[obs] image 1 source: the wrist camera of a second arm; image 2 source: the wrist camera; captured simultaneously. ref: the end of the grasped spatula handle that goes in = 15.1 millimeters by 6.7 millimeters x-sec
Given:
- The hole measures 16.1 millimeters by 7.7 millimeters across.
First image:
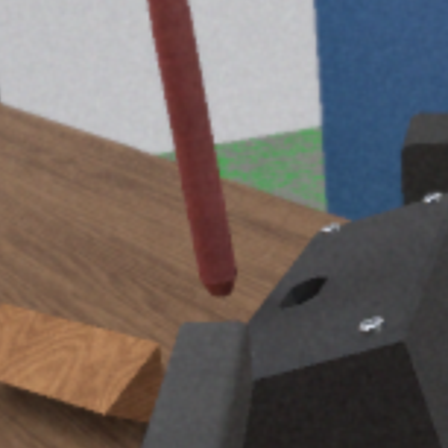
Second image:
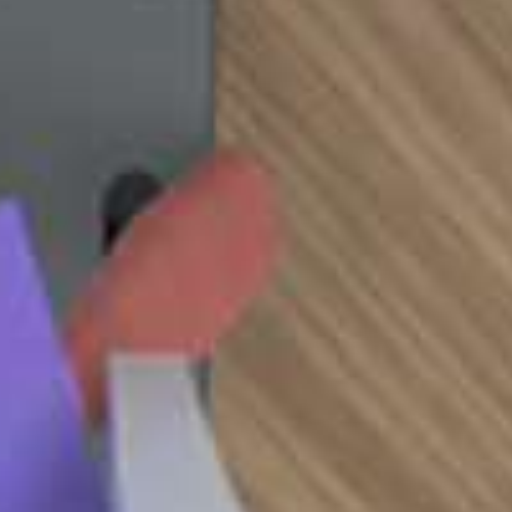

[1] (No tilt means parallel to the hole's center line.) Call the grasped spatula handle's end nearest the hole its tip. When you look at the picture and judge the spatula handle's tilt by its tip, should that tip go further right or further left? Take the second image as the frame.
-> The tip should go further left.
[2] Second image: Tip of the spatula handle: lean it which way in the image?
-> Left
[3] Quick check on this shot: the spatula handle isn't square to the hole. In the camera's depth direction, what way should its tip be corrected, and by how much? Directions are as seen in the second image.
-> Toward the camera, 9°
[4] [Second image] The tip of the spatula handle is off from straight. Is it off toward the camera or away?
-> away
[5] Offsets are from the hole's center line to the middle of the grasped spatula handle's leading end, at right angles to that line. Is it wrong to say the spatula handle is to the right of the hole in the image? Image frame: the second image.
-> No
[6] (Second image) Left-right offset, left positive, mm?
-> -14 mm
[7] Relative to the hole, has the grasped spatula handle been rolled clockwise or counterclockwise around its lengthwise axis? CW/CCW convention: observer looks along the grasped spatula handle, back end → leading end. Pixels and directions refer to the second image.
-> counterclockwise
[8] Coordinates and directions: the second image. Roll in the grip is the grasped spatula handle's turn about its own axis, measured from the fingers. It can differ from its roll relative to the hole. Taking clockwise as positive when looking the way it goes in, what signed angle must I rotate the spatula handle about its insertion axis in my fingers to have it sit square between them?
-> 17°
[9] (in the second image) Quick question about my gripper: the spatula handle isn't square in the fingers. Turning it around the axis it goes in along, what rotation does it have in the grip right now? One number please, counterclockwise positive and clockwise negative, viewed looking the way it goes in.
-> 17°
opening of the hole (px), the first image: (303, 291)
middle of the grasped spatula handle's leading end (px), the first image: (221, 287)
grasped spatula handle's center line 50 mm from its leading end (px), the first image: (169, 6)
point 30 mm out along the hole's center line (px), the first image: (245, 136)
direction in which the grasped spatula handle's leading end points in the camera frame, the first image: [0.11, 0.90, 0.43]
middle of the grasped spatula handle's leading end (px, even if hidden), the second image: (246, 206)
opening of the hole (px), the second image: (134, 234)
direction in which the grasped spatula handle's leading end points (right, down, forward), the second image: [0.23, -0.22, 0.95]
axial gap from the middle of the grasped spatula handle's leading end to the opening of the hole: 6 mm
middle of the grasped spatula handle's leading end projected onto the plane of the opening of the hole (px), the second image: (241, 192)
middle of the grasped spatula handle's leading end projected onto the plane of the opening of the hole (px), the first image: (233, 319)
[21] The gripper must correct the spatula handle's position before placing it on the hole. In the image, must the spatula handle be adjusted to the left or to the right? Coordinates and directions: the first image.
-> To the right
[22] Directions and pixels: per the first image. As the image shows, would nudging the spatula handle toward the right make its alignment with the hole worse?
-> No
